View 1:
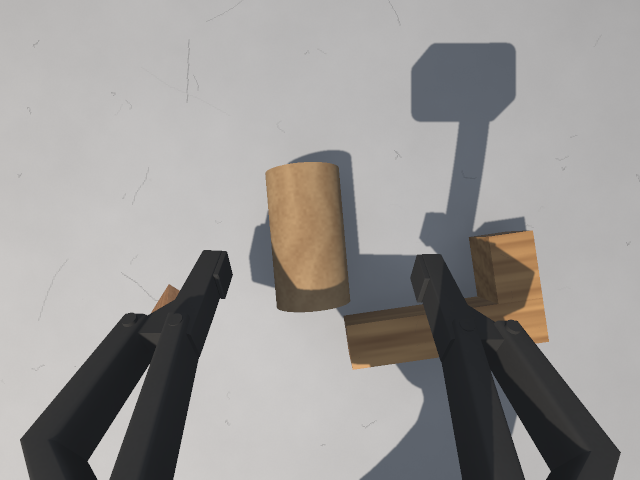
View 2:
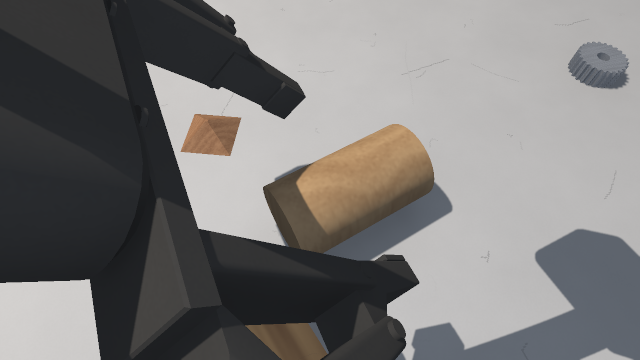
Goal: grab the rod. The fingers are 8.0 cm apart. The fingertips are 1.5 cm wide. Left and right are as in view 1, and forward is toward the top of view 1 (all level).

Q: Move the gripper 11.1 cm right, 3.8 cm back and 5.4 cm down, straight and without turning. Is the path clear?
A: No

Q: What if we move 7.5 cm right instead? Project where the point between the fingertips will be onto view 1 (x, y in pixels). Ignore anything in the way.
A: (493, 264)

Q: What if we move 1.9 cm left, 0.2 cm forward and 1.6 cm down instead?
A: (283, 257)

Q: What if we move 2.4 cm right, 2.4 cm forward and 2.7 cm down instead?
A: (366, 215)

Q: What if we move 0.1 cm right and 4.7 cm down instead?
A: (322, 258)
